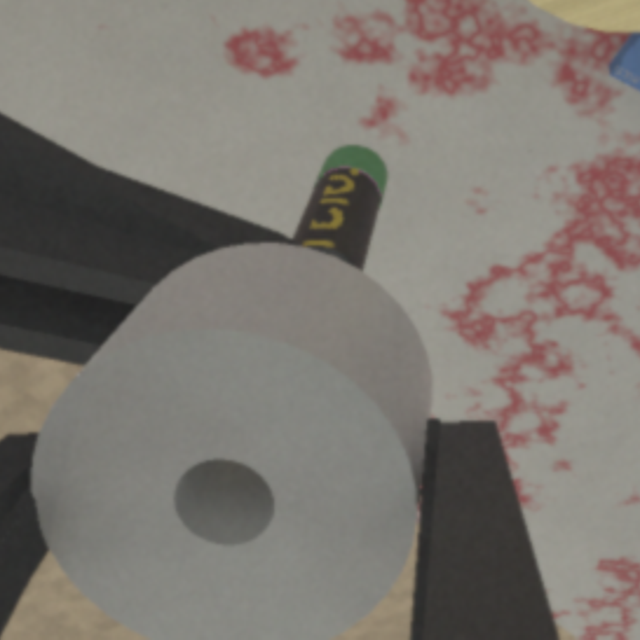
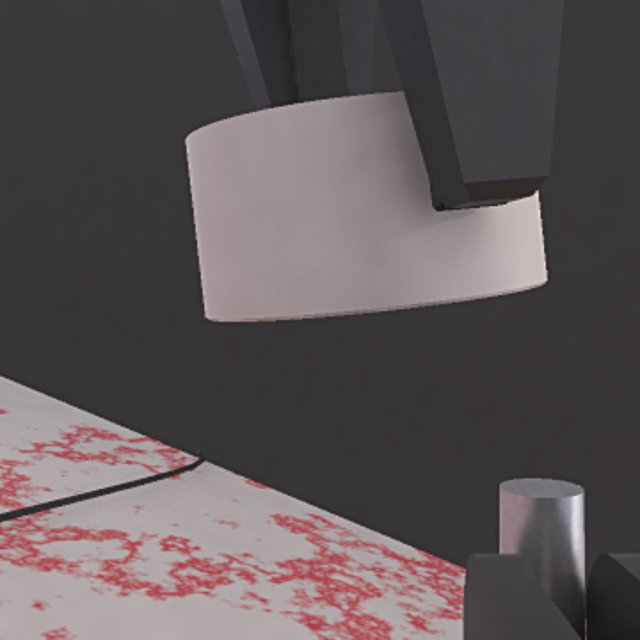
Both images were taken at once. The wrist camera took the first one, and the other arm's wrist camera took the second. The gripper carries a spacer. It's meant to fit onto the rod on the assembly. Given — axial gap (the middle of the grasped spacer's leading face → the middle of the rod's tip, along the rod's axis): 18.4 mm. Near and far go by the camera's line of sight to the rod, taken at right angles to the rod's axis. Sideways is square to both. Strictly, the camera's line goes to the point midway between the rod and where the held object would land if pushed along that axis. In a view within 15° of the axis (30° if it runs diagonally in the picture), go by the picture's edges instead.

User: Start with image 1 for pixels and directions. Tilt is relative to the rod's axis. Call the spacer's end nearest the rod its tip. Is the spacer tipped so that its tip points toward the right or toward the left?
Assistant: Its tip points toward the right.

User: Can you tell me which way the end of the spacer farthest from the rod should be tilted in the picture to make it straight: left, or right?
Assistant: Right

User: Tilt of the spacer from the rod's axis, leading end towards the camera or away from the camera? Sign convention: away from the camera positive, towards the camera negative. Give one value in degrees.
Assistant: +6

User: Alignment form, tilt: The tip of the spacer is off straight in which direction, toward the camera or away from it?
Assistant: The tip is off straight by 6° away from the camera.

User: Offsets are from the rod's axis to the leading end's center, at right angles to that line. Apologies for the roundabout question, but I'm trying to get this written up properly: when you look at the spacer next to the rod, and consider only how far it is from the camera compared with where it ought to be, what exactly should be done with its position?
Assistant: Move it farther from the camera

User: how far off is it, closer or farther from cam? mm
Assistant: closer, 16.1 mm

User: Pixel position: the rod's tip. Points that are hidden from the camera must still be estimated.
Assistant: [283, 383]

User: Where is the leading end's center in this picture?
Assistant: [277, 386]

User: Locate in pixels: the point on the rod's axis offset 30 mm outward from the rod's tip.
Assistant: [212, 591]

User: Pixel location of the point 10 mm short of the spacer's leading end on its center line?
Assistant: [248, 449]

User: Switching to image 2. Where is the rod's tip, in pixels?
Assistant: [541, 487]

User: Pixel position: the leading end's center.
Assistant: [375, 298]

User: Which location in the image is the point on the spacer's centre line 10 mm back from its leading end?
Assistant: [364, 197]

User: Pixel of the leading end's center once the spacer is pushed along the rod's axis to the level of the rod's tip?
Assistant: [375, 487]

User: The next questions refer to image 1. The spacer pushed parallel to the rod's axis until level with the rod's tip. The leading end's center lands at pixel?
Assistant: [312, 286]
